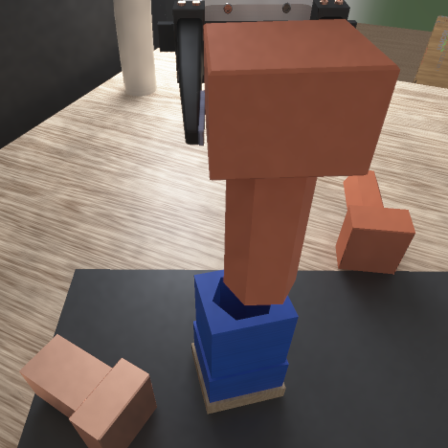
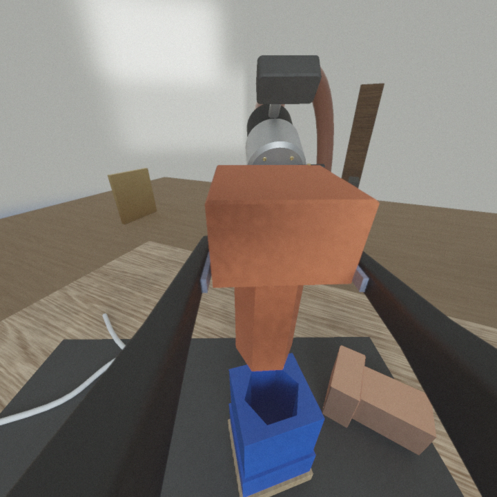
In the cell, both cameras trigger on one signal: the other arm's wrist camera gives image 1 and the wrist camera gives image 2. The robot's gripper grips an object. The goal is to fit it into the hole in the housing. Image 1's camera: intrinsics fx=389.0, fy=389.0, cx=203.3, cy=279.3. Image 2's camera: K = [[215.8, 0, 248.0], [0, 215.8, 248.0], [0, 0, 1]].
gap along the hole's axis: 29.6 mm
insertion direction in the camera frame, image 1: [0.01, 0.66, 0.75]
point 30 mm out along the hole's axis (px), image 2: (275, 366)
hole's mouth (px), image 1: (243, 294)
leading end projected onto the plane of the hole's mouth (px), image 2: (262, 371)
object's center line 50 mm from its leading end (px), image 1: (268, 209)
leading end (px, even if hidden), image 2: (264, 347)
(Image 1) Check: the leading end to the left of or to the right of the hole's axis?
right
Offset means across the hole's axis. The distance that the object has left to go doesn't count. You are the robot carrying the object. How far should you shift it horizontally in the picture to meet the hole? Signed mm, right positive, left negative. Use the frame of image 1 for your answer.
-8.4 mm
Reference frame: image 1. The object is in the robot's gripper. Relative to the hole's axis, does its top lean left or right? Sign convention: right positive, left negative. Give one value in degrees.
-1
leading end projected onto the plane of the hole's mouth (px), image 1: (254, 313)
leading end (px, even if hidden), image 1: (259, 282)
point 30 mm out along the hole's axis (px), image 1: (247, 262)
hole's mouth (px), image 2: (272, 391)
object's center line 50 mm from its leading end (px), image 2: (268, 296)
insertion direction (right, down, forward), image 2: [0.00, 0.87, 0.49]
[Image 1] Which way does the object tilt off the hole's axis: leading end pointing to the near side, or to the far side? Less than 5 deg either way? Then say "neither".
neither
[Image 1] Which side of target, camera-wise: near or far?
Near.
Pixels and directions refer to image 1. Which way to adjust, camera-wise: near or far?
Far.
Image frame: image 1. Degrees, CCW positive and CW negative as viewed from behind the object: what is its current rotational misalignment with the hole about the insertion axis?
-12°
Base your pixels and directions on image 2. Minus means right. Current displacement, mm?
8.7 mm
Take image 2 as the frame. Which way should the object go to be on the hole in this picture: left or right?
right
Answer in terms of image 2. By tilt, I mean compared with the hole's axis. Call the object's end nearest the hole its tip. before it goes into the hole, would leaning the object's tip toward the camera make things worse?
no
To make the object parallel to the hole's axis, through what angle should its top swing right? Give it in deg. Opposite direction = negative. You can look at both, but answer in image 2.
-1
